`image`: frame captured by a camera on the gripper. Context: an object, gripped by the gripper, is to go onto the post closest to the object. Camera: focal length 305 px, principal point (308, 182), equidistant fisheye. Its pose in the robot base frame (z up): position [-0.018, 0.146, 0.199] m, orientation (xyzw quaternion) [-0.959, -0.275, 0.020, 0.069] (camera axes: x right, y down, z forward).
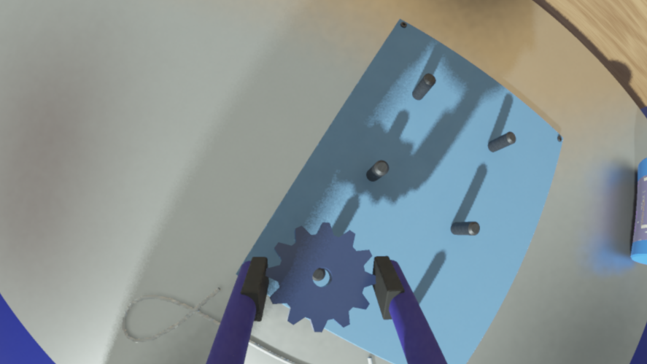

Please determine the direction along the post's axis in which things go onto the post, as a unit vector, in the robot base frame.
[0.00, 0.00, -1.00]
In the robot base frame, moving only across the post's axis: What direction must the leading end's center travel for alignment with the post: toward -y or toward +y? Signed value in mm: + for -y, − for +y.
0
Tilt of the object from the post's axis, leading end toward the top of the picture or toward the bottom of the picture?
down
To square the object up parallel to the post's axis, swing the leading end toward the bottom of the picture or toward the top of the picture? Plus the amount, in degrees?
10 deg up
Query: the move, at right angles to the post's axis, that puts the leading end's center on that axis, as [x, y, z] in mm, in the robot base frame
[-0.8, -0.3, 0.0]
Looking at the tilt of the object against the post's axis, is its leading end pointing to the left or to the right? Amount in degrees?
5 deg left
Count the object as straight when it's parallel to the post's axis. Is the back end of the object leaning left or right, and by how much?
Right, 5°
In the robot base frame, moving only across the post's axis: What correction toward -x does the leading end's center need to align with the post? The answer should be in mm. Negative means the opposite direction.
+1
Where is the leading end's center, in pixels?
(320, 277)
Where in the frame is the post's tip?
(317, 273)
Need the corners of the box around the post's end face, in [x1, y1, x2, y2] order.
[312, 268, 323, 278]
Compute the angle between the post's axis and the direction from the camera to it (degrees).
9
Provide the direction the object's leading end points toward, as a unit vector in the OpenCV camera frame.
[-0.09, 0.32, 0.94]
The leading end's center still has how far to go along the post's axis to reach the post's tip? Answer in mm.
Can't tell exactly from nearly end-on: roughly 0 to 13 mm. A side view would help.
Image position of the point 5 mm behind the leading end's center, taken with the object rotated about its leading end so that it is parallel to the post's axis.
(320, 279)
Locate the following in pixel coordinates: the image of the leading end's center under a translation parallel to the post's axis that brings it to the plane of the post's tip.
(319, 274)
